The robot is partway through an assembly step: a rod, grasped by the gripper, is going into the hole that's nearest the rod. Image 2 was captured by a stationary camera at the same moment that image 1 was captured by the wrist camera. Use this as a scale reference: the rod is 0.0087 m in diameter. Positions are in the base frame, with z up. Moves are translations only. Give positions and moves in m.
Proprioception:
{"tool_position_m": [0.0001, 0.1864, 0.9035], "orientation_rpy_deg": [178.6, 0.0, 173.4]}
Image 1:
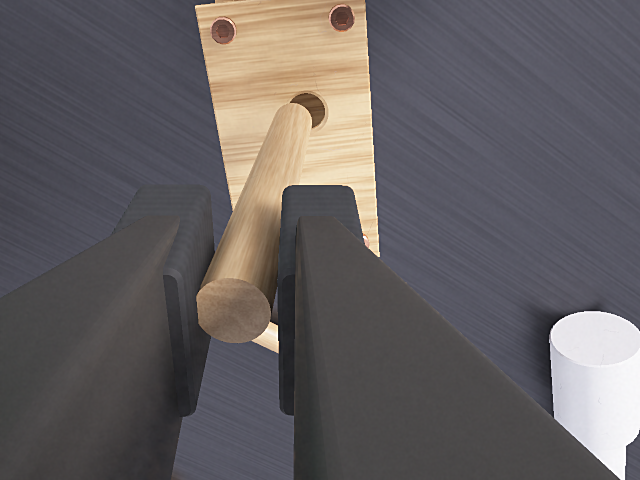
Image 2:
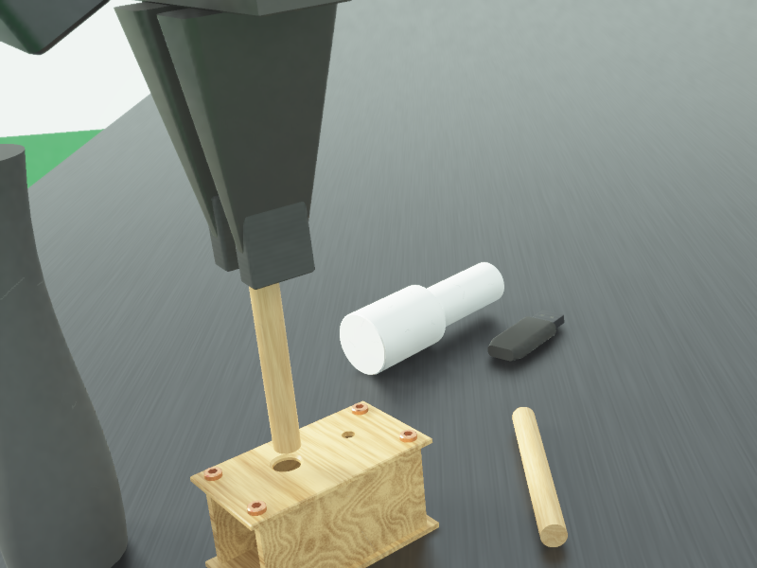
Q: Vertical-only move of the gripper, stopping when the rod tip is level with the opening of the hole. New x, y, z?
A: [0.0001, 0.1864, 0.8957]
